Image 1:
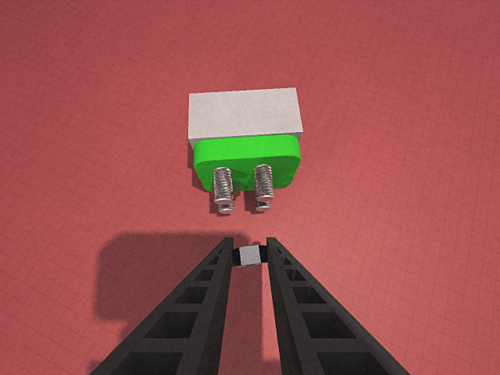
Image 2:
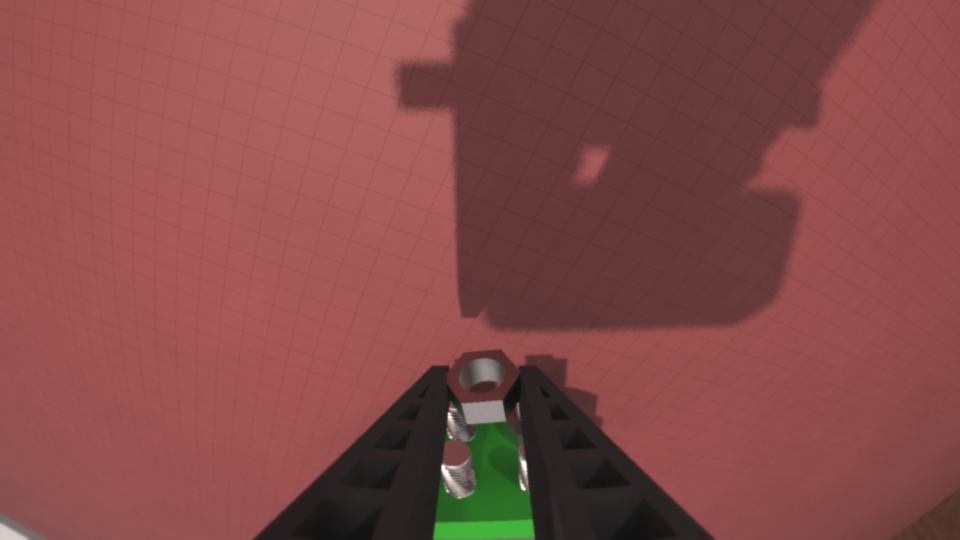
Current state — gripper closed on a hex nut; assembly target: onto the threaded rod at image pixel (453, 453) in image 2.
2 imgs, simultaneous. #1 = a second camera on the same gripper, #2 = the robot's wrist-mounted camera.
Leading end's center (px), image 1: (248, 247)
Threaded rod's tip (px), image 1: (265, 199)
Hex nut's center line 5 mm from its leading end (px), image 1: (250, 257)
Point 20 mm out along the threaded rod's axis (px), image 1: (269, 236)
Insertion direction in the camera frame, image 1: [-0.07, -0.94, 0.35]
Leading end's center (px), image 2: (486, 397)
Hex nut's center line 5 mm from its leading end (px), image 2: (483, 384)
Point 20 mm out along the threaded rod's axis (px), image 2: (445, 412)
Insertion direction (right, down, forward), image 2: [0.07, 0.80, 0.59]
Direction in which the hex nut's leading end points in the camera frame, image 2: [0.13, 0.80, 0.59]
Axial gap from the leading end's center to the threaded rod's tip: 0.0251 m
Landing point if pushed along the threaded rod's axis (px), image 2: (492, 451)
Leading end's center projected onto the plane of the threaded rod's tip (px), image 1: (245, 200)

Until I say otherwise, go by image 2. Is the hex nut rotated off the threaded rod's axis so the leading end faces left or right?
Right

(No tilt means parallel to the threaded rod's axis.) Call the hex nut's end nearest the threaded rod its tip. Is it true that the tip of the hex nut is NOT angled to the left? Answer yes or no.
yes

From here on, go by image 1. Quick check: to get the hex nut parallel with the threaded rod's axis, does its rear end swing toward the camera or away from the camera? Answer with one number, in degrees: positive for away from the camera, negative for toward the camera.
0
